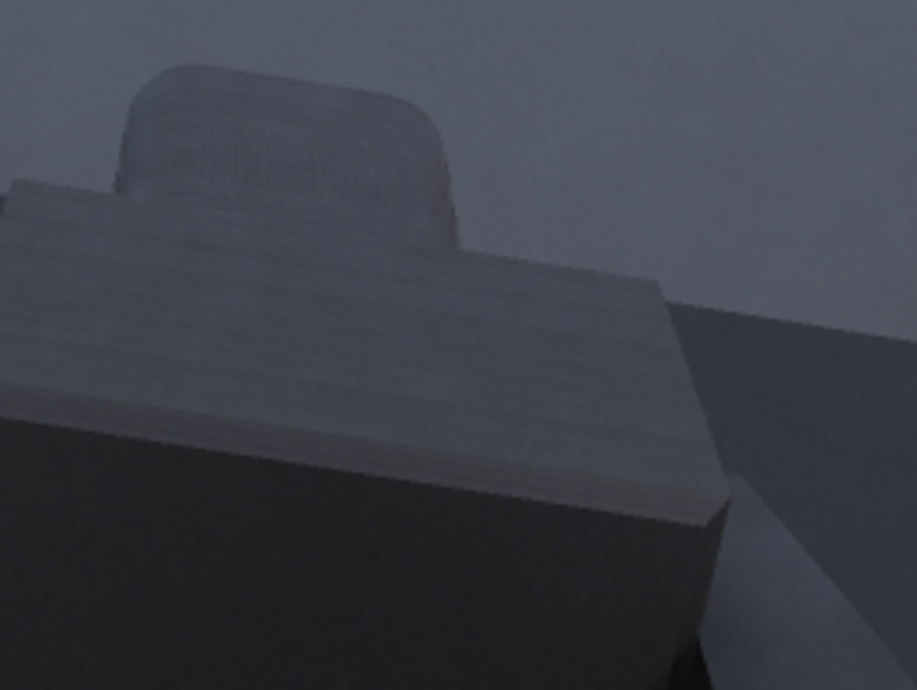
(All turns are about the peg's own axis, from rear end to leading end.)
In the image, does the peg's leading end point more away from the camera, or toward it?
Away
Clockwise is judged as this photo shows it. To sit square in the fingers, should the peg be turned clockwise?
No
